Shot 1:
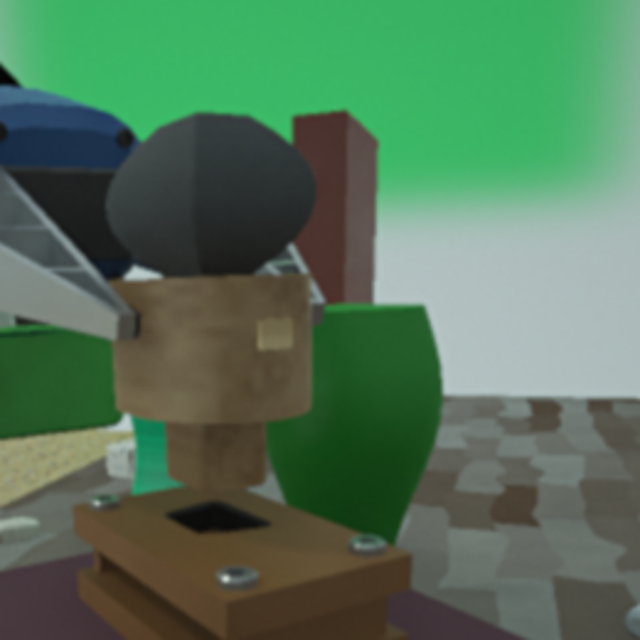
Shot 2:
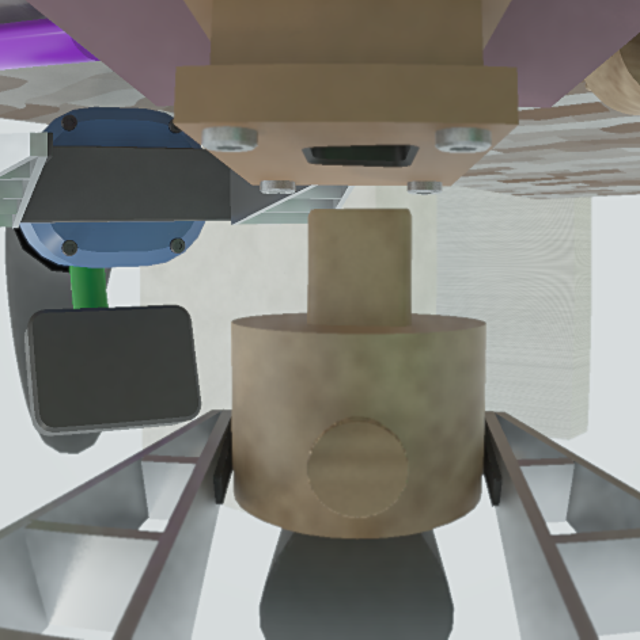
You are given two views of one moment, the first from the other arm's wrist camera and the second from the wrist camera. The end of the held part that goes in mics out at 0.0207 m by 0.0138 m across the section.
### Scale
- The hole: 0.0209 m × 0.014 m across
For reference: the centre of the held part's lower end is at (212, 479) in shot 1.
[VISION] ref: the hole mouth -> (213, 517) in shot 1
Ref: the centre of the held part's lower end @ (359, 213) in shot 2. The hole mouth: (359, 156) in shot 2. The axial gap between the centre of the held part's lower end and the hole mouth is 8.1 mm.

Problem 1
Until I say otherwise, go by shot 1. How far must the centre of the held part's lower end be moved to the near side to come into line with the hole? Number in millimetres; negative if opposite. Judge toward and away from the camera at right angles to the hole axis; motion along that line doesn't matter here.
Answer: 0
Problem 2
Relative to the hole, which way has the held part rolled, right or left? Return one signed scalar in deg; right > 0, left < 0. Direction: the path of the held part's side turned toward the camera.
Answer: 0.0
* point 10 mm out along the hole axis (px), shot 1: (212, 470)
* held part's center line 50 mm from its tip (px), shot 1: (205, 218)
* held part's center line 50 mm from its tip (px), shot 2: (357, 552)
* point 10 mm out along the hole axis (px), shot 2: (359, 226)
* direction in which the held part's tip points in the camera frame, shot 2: [0.01, -1.00, 0.02]
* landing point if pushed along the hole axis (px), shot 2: (359, 156)
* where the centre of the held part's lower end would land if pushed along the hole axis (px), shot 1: (213, 517)
